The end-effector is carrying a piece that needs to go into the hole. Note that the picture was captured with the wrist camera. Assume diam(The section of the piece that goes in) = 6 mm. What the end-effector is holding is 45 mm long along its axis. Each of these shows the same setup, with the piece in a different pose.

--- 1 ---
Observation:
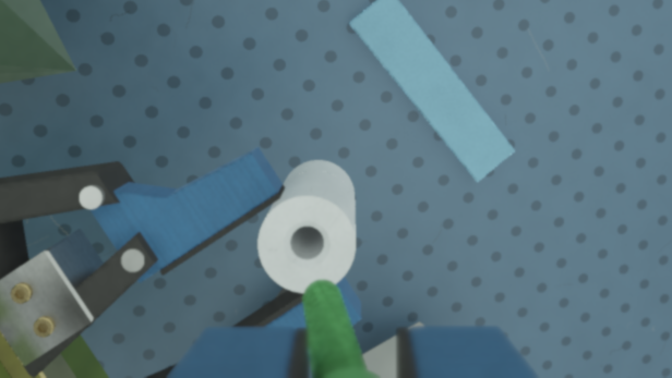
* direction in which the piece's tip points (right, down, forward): [-0.11, 0.06, 0.99]

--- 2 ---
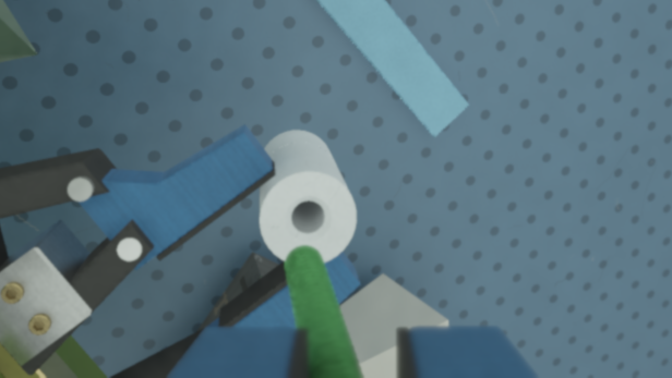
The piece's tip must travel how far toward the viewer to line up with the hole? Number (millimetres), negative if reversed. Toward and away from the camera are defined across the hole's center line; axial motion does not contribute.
-3.4
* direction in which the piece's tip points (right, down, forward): [-0.18, -0.11, 0.98]

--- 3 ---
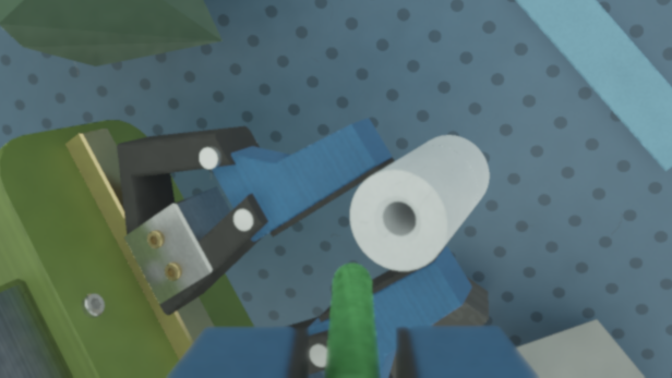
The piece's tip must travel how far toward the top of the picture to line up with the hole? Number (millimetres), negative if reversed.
+2.6
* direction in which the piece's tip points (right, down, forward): [0.00, -0.01, 1.00]
